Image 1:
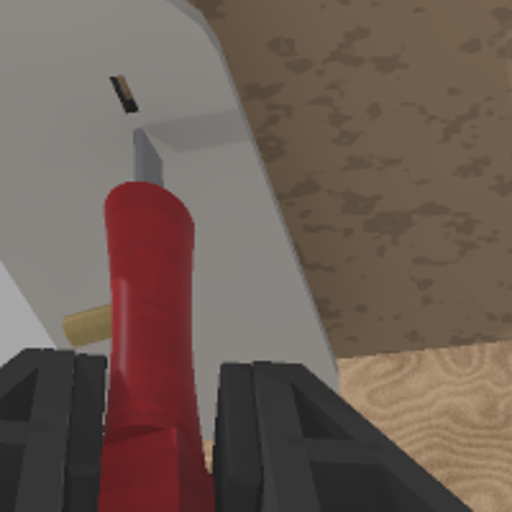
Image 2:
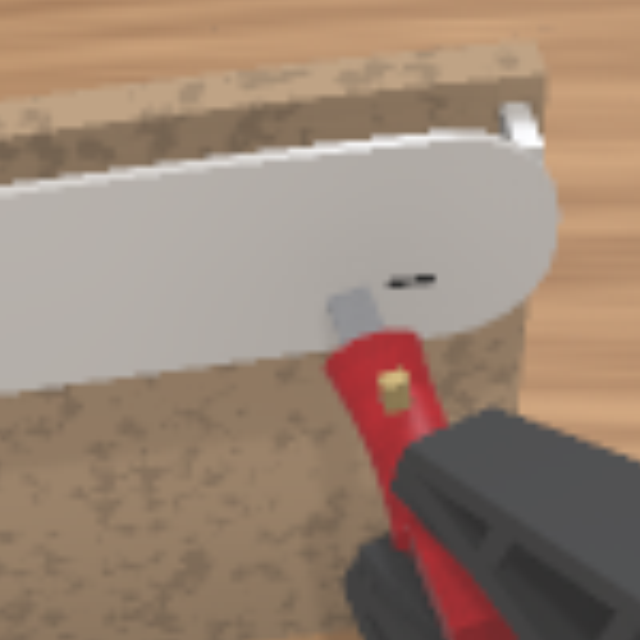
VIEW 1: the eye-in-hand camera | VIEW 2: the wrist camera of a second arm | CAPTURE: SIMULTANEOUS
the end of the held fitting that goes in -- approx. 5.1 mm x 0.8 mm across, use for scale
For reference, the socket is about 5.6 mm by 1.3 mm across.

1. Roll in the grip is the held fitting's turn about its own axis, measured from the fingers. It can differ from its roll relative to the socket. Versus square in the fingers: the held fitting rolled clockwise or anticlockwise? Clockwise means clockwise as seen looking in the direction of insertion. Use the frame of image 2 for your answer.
anticlockwise
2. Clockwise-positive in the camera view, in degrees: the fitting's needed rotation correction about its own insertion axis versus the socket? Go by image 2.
8°
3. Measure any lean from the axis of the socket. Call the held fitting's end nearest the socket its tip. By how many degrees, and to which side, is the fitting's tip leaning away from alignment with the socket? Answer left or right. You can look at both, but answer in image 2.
7 degrees, left
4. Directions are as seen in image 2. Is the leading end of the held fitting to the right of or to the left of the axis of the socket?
left
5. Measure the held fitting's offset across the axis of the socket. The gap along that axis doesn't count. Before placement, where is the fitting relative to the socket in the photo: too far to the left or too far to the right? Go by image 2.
It's too far to the left.
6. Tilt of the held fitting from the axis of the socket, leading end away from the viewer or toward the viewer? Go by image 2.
toward
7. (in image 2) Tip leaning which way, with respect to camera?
Toward the camera.
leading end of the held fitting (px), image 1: (148, 145)
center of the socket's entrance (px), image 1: (124, 94)
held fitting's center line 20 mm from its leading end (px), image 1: (151, 323)
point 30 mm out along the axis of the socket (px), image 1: (113, 413)
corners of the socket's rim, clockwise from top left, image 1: (109, 77), (123, 75), (139, 111), (125, 113)
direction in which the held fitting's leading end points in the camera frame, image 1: [-0.02, -0.63, 0.78]
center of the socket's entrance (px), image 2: (410, 281)
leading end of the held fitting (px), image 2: (345, 294)
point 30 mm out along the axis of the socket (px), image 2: (467, 484)
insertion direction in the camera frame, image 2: [-0.14, -0.79, 0.60]
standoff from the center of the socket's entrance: 0.05 cm
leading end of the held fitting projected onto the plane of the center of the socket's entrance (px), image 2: (345, 291)
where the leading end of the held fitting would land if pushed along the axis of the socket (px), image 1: (148, 140)
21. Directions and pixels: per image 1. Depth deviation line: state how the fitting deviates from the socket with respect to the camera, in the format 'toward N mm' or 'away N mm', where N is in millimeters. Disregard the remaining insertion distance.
away 7.0 mm
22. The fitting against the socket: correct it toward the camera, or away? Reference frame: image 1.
toward the camera
